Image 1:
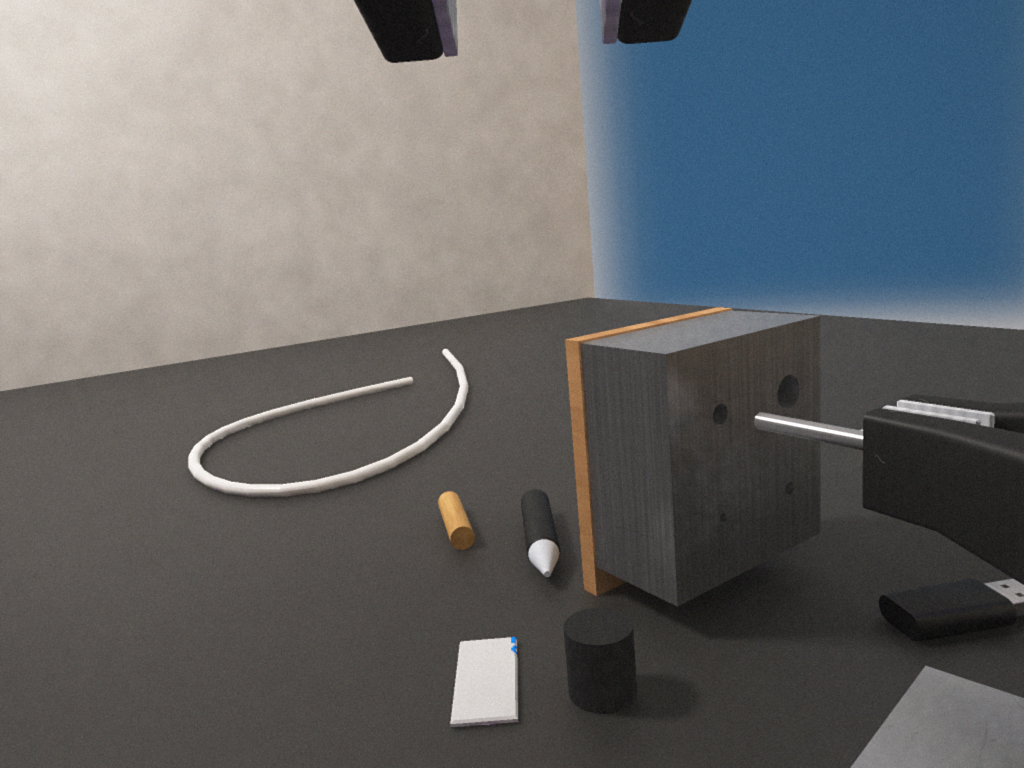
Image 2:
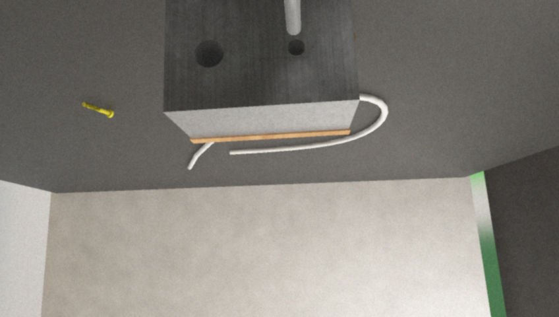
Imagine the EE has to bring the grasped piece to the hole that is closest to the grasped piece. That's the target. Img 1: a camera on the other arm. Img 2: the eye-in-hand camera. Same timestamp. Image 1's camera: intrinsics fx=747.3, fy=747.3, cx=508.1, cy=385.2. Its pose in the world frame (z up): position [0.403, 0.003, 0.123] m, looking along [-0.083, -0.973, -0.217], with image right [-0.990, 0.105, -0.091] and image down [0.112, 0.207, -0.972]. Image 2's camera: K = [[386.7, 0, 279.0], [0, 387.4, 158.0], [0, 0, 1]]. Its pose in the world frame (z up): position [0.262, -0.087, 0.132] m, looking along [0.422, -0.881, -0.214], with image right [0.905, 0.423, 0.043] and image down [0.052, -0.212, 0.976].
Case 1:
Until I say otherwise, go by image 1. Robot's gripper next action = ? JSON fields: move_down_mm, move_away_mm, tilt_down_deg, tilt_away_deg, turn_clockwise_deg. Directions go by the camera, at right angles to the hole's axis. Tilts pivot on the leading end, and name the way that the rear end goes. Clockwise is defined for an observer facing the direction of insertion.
{"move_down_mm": 0.4, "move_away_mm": -0.4, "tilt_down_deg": 0, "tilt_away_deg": 0, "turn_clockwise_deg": 0}
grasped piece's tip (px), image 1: (758, 420)
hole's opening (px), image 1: (720, 414)
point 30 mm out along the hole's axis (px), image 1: (813, 433)
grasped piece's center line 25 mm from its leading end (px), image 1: (843, 436)
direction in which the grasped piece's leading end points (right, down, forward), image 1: [-0.57, -0.13, 0.81]
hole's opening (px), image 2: (296, 47)
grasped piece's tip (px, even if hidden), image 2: (293, 29)
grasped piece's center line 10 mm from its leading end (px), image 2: (292, 11)
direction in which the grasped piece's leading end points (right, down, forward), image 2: [0.07, 0.21, 0.98]
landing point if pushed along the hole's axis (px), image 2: (294, 48)
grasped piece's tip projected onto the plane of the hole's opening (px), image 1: (721, 413)
